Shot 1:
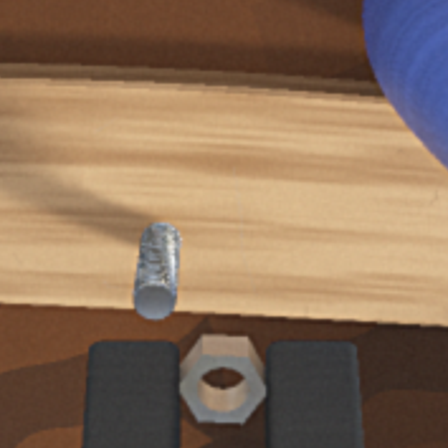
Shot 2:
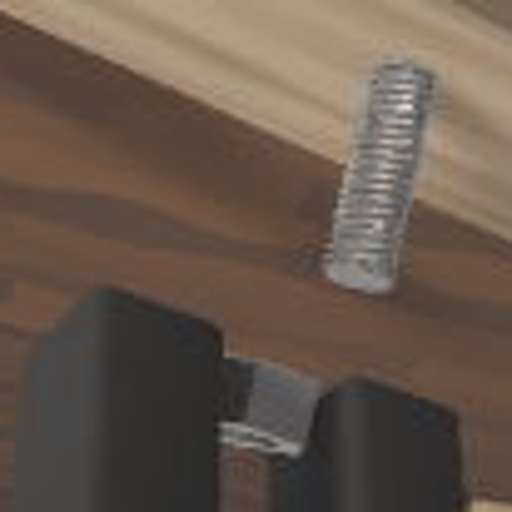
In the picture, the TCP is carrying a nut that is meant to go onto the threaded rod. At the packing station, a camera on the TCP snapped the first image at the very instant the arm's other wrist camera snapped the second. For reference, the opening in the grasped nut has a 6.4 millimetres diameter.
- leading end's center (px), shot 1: (222, 367)
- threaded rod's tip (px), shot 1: (154, 301)
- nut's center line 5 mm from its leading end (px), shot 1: (222, 389)
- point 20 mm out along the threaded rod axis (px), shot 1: (145, 389)
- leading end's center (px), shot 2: (255, 370)
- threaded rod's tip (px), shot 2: (358, 279)
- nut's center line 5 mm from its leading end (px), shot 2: (239, 434)
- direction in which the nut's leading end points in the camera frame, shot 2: [0.24, -0.96, 0.14]
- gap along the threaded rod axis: 10.7 mm
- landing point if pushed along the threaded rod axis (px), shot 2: (285, 236)
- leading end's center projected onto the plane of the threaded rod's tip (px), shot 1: (223, 323)
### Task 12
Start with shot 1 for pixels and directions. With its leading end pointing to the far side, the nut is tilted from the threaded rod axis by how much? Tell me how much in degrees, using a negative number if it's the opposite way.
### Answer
3.0
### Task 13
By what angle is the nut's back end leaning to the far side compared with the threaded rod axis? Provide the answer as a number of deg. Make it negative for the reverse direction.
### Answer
-3.0
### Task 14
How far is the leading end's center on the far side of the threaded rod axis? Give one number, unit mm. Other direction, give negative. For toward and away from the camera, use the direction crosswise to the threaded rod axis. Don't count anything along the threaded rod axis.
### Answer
2.8
